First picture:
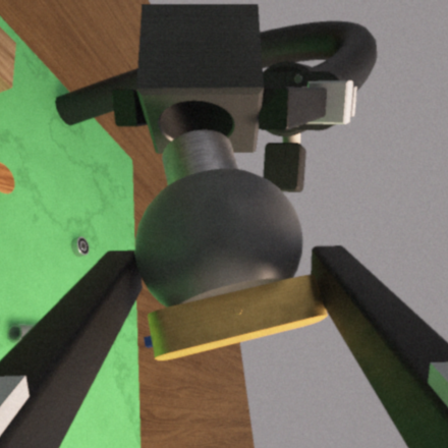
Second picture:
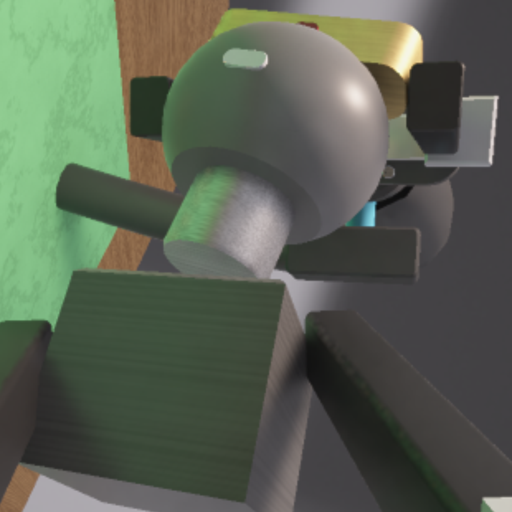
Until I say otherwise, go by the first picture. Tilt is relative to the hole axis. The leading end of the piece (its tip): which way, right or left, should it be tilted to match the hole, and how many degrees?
Right, 12.0°

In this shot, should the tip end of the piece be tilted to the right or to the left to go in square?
It should be tilted to the right.

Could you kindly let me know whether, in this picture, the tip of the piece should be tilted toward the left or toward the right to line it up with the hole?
The tip should be tilted toward the right.

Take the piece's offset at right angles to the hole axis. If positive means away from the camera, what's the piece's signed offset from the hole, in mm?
-3.3 mm

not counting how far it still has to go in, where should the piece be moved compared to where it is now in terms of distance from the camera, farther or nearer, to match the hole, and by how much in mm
farther, 3.3 mm
